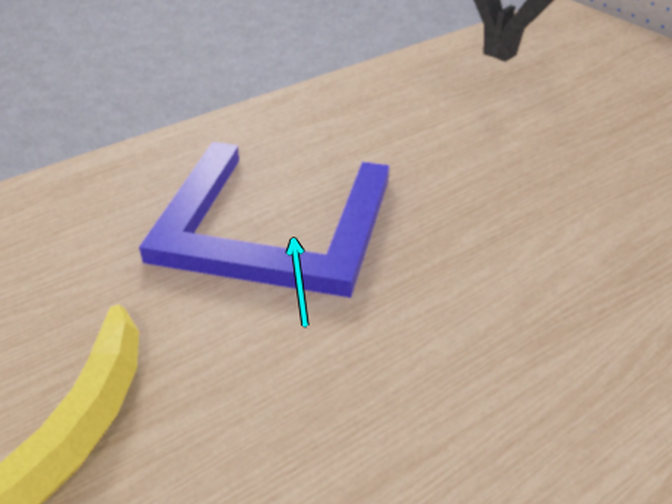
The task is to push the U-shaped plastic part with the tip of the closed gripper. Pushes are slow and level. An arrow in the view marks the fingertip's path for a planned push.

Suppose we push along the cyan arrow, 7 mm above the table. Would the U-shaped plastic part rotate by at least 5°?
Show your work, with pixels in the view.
The push goes from (305, 324) to (293, 240).
In the view, it goes mostly up.
The center of mass is at (267, 224).
The push's line passes right of the center of mass.
Pushing up, right of the center of mass, turns it counterclockwise.
Answer: Yes
